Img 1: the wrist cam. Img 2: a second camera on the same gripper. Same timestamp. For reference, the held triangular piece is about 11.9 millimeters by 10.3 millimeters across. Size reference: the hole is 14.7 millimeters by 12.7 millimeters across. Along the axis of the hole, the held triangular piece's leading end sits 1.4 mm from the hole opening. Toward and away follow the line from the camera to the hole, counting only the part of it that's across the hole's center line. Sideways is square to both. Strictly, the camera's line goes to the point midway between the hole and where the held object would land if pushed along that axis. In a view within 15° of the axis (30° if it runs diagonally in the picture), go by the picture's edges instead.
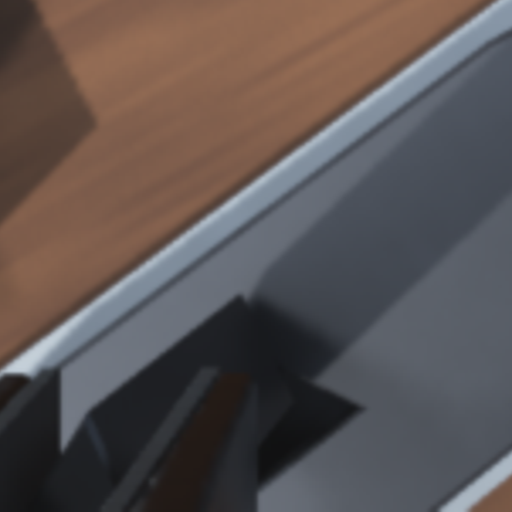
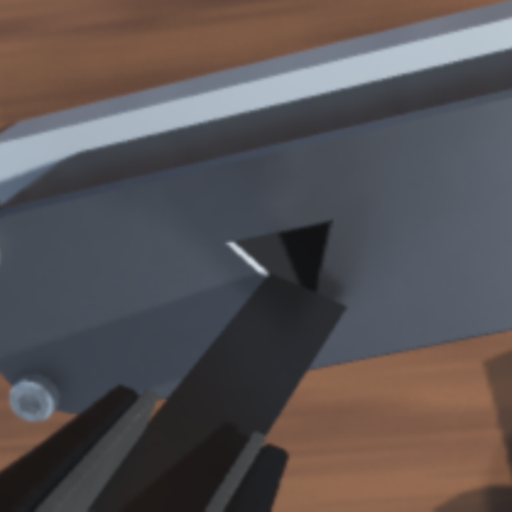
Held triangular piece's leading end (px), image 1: [237, 364]
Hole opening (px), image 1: [277, 418]
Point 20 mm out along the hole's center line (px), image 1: [211, 481]
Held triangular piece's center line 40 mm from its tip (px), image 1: [94, 501]
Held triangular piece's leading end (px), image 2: [302, 308]
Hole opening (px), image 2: [290, 260]
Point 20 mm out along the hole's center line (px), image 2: [230, 351]
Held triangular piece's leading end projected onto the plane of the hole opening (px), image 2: [305, 302]
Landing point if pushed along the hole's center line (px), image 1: [241, 360]
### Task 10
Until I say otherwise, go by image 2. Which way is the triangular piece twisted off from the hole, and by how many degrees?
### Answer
Clockwise, 37°
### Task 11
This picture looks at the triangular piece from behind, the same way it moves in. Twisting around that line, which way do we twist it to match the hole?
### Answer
Counterclockwise.
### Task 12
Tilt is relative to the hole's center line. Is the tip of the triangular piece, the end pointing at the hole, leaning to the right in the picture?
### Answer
Yes
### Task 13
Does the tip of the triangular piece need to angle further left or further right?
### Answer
Further left
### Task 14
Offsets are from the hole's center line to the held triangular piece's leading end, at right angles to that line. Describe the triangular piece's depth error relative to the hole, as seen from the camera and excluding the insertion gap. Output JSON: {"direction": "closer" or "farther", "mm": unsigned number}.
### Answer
{"direction": "farther", "mm": 5}
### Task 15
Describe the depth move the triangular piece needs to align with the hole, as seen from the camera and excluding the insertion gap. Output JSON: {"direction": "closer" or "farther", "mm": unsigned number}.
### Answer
{"direction": "closer", "mm": 5}
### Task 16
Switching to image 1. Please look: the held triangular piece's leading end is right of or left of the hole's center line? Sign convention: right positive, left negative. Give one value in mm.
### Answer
-4
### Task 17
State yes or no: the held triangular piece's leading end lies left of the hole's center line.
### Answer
Yes
